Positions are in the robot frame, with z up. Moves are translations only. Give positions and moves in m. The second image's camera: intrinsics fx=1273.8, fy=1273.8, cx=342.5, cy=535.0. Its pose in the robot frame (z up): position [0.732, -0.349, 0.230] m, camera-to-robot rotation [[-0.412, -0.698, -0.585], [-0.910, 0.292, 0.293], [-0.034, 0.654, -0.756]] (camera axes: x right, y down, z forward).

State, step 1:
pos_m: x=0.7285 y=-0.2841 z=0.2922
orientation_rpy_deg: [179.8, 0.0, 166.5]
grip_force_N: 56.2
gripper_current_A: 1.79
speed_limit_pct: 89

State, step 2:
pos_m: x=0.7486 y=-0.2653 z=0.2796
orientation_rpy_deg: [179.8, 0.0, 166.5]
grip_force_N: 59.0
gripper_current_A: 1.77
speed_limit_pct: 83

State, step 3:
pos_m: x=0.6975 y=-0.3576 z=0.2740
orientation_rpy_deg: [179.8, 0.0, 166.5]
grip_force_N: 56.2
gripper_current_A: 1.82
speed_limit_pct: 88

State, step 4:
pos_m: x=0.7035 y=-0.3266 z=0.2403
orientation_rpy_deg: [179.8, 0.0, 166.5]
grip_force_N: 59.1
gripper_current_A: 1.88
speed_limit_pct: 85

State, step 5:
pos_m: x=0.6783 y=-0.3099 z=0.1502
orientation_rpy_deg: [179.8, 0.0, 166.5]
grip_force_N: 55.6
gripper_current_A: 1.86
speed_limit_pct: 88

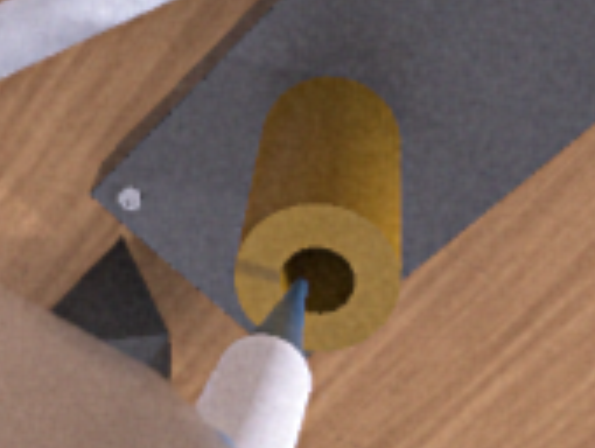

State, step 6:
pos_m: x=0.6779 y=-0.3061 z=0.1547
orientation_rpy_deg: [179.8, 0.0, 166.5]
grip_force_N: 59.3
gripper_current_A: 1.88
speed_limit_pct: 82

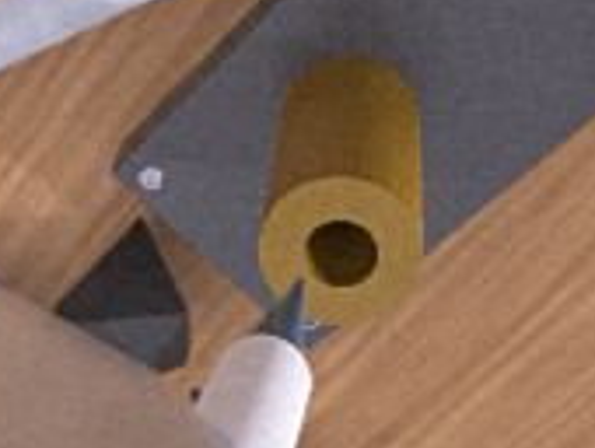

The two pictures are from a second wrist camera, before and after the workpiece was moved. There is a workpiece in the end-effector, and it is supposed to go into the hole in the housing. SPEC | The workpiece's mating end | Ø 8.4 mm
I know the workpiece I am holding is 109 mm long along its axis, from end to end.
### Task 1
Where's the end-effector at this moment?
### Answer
x=0.6779 y=-0.3061 z=0.1547

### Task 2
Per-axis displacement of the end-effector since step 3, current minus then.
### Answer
x=-0.0196 y=0.0515 z=-0.1193
